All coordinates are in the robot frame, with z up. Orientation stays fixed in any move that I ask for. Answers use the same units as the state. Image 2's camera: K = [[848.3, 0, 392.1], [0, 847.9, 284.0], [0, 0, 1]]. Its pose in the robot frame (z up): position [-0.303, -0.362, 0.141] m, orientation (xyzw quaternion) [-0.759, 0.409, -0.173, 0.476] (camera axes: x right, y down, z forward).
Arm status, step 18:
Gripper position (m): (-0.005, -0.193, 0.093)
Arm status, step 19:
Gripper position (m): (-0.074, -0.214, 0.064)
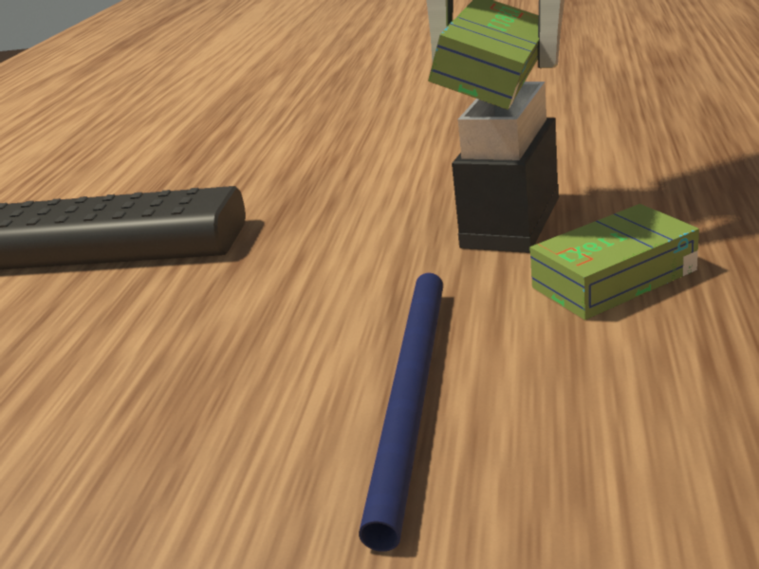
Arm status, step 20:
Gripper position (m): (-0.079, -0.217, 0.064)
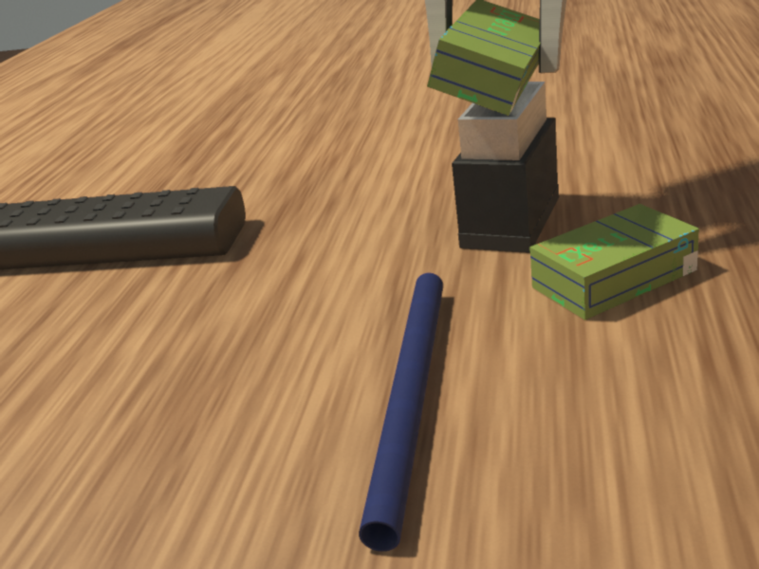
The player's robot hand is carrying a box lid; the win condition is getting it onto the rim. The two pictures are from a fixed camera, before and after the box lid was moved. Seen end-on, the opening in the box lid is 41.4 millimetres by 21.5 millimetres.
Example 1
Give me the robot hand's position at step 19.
(-0.074, -0.214, 0.064)
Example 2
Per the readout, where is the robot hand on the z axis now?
0.064 m
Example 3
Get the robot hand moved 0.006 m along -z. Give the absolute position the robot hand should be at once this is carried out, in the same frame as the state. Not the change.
(-0.079, -0.217, 0.058)
